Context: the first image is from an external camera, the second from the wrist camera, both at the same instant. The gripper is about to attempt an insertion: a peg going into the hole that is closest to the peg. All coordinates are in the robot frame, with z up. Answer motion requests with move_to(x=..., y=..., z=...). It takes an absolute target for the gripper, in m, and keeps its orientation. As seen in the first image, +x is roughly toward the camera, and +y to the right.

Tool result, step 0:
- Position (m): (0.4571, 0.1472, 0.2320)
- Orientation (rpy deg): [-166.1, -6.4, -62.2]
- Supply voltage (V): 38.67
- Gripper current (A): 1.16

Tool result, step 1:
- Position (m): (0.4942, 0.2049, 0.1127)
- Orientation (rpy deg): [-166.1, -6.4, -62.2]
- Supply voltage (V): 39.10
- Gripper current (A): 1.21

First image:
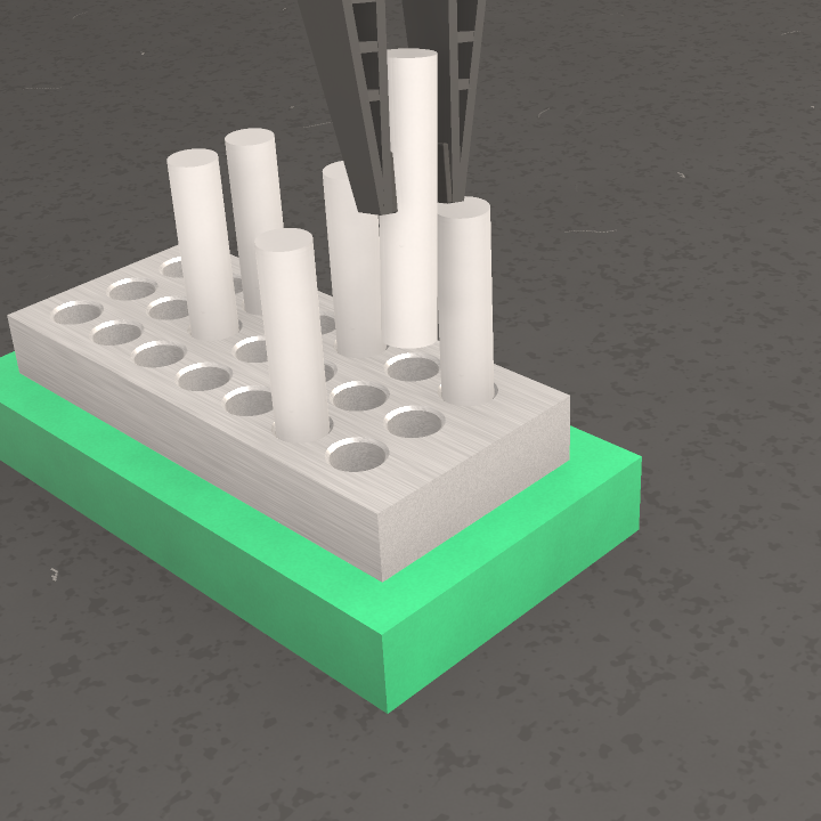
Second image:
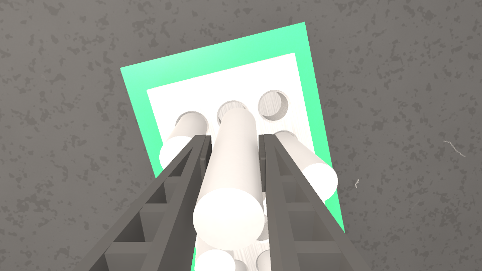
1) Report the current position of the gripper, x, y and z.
(0.4942, 0.2049, 0.1127)

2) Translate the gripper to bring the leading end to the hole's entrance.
move_to(x=0.4935, y=0.2050, z=0.0881)

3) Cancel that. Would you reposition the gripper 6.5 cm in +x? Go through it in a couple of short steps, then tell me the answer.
Now at (0.4942, 0.2049, 0.1127)
Move by (0.0650, 0.0000, 0.0000)
x: 0.4942 + 0.0650 = 0.5592
y: 0.2049 + 0.0000 = 0.2049
z: 0.1127 + 0.0000 = 0.1127
=> move_to(x=0.5592, y=0.2049, z=0.1127)
